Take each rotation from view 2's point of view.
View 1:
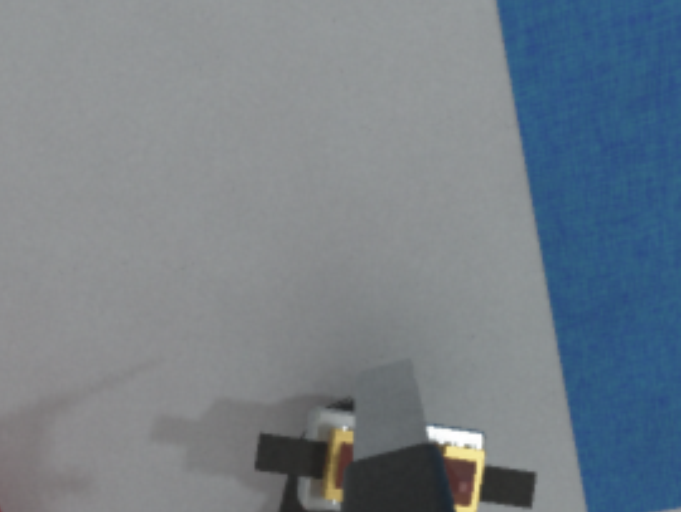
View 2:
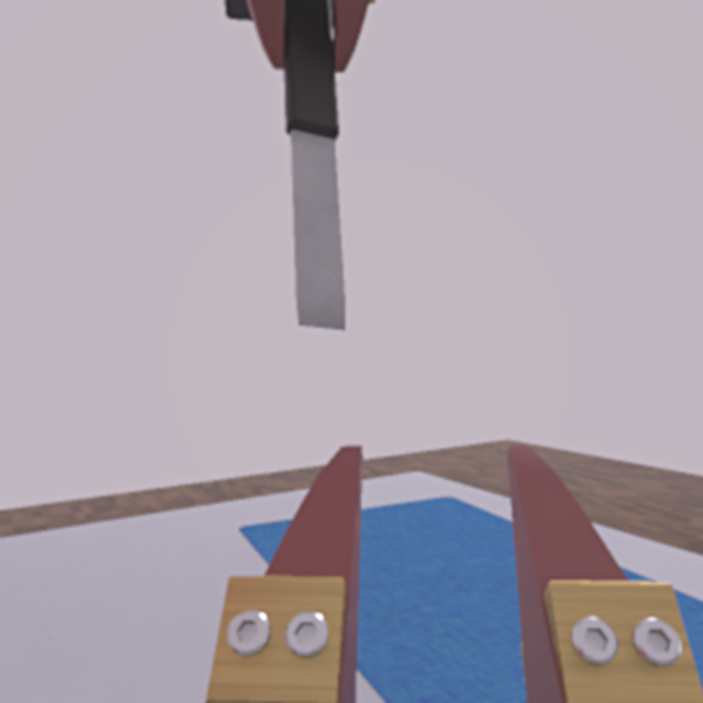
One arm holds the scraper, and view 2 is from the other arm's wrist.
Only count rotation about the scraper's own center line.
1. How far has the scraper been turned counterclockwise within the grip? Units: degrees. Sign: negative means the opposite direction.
-16
